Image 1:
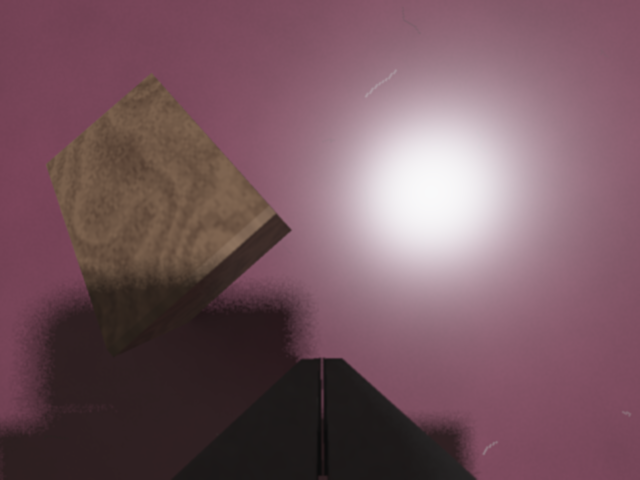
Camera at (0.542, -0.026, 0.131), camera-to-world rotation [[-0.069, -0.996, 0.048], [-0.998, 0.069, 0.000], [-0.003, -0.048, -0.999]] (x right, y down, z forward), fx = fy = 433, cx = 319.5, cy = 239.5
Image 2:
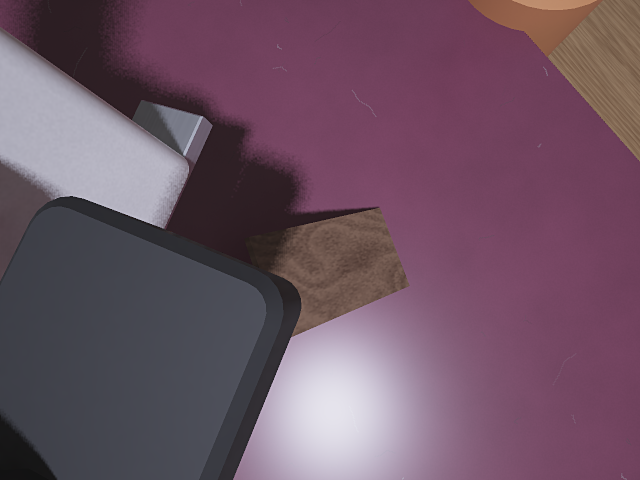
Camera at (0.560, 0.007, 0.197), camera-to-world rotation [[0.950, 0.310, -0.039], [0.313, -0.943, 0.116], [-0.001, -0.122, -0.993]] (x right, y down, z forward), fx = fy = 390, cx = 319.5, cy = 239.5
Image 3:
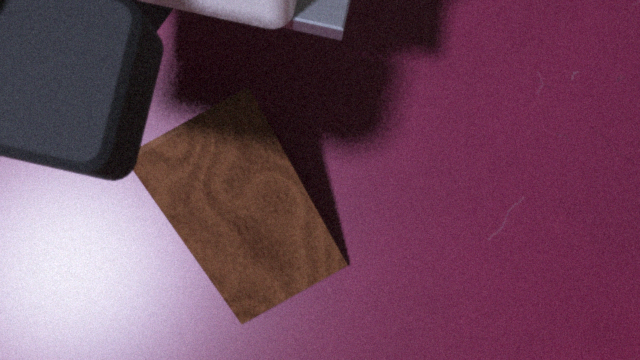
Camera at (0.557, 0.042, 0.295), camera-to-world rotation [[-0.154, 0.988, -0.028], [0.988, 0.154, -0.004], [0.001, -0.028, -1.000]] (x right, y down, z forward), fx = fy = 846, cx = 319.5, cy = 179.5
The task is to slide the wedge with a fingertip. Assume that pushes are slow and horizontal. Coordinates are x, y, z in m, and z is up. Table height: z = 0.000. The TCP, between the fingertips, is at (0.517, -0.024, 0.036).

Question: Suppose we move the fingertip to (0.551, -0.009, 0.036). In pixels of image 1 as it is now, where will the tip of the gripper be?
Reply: (242, 224)

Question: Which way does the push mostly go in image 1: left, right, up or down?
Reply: up

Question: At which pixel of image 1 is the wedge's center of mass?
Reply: (173, 215)

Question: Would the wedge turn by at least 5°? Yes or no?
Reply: Yes

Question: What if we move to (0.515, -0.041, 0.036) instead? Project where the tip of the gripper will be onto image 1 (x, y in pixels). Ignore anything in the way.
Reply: (403, 380)

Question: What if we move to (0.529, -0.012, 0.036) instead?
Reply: (261, 324)

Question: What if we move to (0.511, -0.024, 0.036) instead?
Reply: (324, 405)

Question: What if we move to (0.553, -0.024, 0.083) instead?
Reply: (301, 165)

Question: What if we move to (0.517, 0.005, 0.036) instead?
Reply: (186, 384)

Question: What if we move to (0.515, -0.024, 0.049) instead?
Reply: (323, 407)
